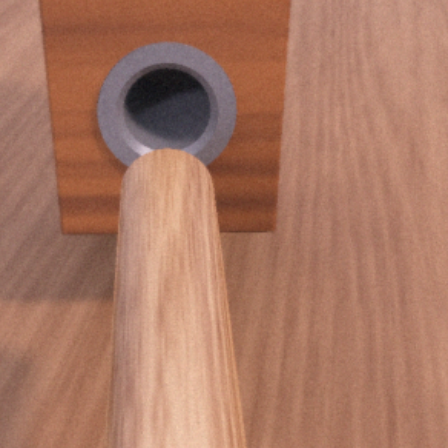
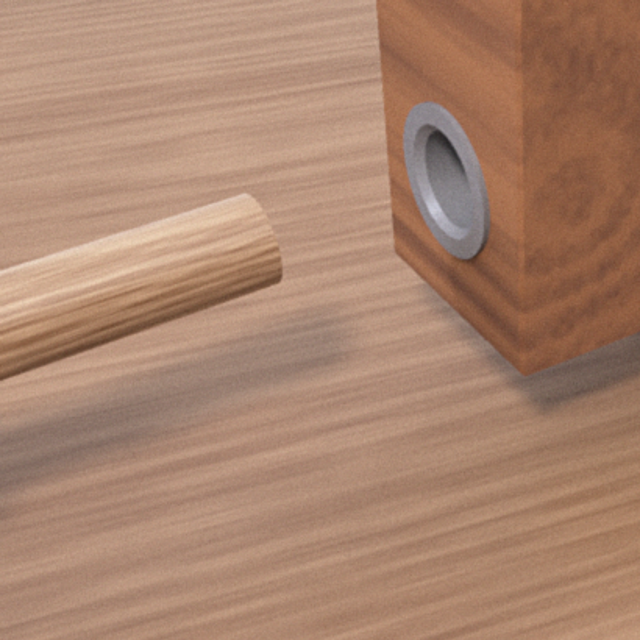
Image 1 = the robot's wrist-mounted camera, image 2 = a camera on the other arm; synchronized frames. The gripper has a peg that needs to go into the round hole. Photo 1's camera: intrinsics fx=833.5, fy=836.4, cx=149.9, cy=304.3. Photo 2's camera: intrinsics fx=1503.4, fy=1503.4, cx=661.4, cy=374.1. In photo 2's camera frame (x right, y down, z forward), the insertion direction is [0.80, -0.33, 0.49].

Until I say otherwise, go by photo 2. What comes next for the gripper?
It's lined up and straight, so push it straight in.
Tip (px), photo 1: [167, 191]
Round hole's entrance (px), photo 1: [166, 114]
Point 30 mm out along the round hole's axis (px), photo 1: [166, 184]
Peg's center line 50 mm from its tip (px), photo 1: [173, 405]
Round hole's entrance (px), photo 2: [442, 182]
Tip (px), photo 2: [260, 239]
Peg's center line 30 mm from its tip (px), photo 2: [69, 302]
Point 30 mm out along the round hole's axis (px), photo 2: [274, 234]
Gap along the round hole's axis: 32.3 mm
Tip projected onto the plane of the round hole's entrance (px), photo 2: [442, 183]
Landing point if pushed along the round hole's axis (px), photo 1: [167, 114]
